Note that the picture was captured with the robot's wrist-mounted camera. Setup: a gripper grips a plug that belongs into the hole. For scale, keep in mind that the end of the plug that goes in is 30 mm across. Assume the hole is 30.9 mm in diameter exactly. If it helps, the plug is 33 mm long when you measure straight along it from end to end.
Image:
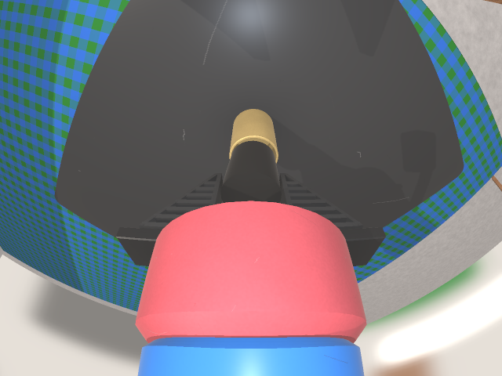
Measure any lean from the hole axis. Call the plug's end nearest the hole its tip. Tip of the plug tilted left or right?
Right
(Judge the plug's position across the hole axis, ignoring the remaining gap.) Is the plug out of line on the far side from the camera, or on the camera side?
On the camera side, 7 mm.
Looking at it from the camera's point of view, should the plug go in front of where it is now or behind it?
behind
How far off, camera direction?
7 mm too close to the camera.
